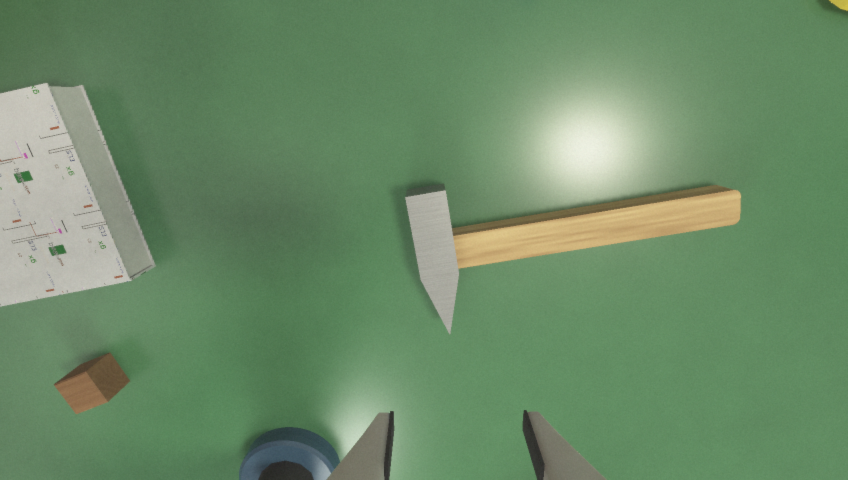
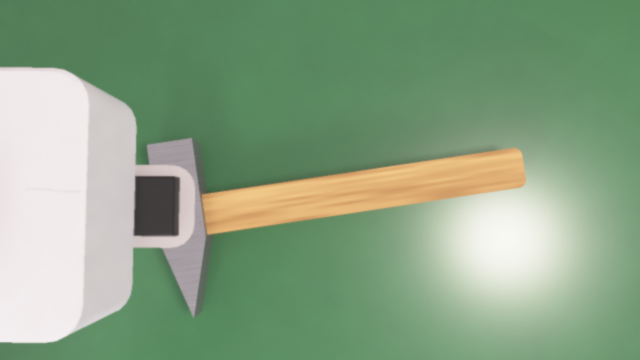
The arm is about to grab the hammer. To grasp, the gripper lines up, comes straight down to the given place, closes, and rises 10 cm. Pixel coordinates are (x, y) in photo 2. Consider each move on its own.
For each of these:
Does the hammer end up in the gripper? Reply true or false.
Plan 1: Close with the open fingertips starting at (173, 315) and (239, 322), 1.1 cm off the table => false
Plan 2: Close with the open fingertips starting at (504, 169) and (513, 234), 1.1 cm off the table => false
